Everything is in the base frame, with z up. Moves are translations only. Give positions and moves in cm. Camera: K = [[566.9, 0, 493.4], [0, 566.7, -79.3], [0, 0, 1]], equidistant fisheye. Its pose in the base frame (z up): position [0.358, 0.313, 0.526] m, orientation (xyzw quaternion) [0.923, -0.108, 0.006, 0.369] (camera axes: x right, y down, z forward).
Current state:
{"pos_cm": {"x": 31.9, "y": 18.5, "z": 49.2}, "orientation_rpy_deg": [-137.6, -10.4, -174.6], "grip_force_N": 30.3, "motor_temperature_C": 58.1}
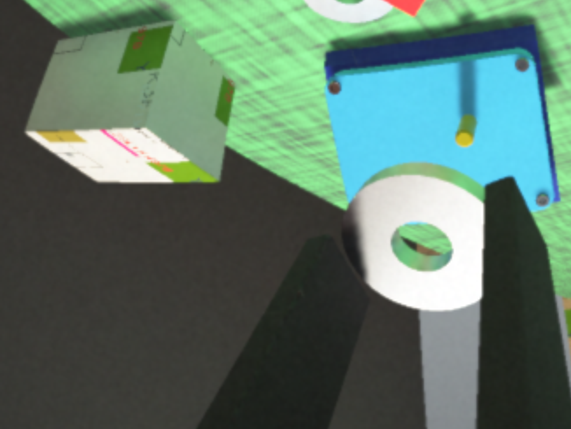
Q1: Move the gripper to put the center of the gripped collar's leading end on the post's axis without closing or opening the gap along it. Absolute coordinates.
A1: {"x": 32.0, "y": 18.2, "z": 49.5}
